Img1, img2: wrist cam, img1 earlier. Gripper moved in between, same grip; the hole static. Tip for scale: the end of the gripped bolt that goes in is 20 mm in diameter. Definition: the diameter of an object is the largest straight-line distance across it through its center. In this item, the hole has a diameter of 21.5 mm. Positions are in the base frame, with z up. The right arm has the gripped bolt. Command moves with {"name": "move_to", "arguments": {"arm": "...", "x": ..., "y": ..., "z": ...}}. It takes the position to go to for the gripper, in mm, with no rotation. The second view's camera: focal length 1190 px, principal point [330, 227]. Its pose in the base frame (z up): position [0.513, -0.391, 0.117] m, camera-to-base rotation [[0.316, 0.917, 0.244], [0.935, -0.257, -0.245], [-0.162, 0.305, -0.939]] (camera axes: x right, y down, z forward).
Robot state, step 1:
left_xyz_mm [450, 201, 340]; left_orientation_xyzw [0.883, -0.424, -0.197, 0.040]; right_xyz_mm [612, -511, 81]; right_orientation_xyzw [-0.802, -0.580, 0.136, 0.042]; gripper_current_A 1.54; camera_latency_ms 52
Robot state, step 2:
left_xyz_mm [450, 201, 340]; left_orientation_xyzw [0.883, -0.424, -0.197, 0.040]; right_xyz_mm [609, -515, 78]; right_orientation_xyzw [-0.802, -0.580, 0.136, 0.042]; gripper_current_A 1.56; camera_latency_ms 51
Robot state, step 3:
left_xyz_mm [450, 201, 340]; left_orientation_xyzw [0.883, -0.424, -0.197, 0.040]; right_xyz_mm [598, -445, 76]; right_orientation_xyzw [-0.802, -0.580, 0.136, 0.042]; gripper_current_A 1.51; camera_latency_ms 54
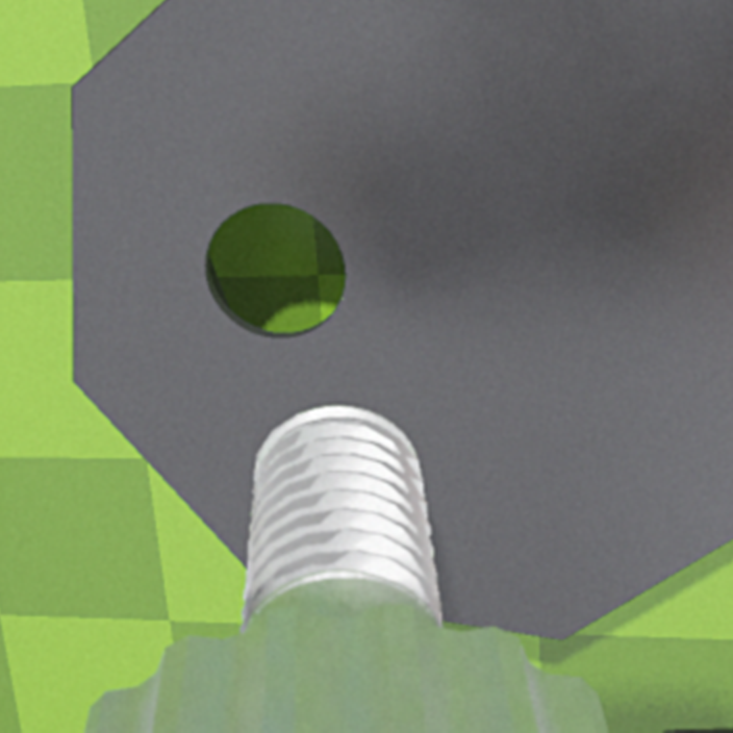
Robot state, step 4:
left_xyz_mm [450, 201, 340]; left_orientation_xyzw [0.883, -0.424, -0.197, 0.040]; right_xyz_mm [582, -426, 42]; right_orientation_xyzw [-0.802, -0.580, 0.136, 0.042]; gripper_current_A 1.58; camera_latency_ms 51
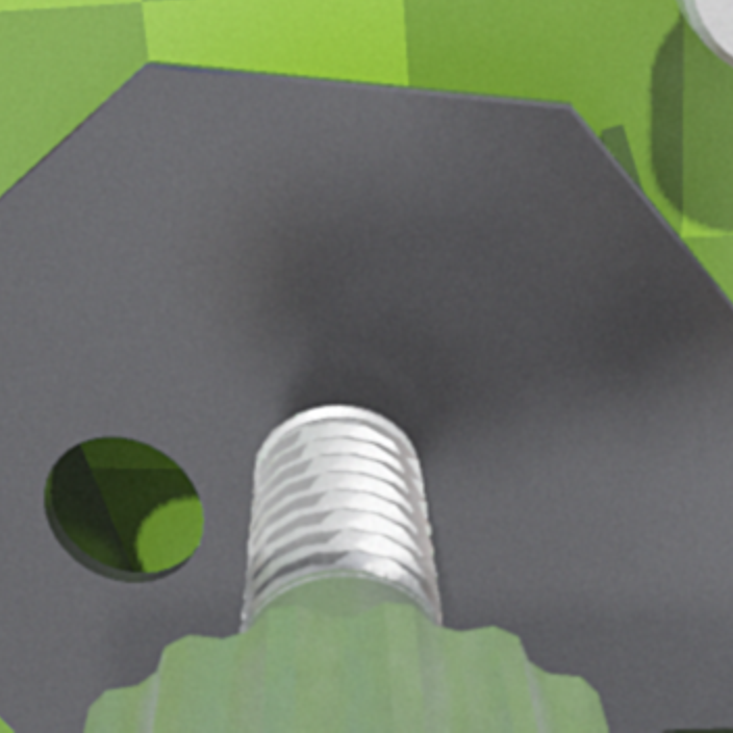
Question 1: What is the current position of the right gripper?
[582, -426, 42]
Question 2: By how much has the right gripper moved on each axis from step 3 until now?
[-16, 19, -34]
